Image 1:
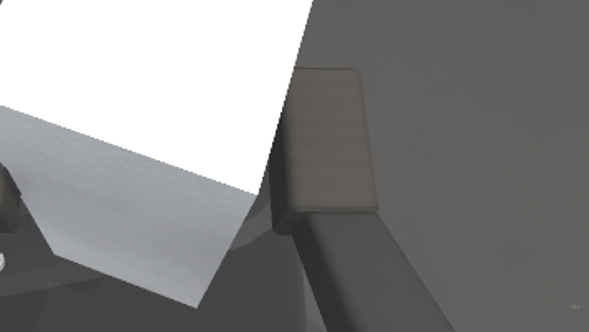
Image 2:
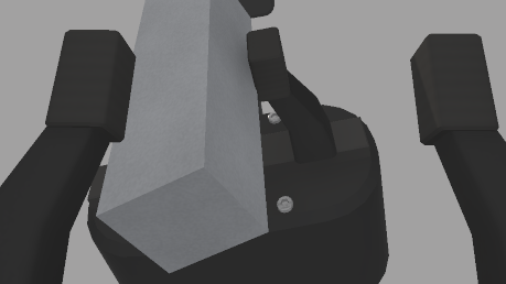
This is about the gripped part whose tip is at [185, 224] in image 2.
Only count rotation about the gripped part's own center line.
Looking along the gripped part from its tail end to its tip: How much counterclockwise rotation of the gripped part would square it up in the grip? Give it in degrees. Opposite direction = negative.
19.0
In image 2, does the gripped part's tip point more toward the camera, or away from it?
Toward
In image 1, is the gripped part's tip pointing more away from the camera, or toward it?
Away
